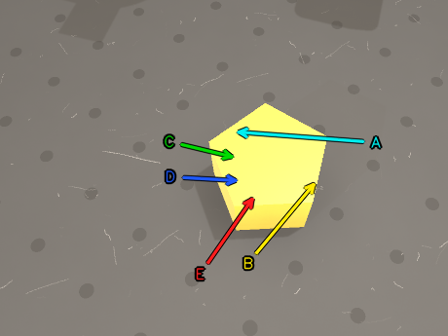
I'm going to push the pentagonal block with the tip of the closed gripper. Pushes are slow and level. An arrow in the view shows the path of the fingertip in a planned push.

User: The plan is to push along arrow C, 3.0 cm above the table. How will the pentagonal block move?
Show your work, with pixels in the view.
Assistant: The push goes from (181, 144) to (231, 156).
In the view, it goes mostly right.
The center of mass is at (268, 172). Projected to the push's height, it's at (268, 164).
The push's line passes through the center of mass.
Pushing right, through the center of mass, slides it with almost no turn.
Answer: It slides along with almost no turn.
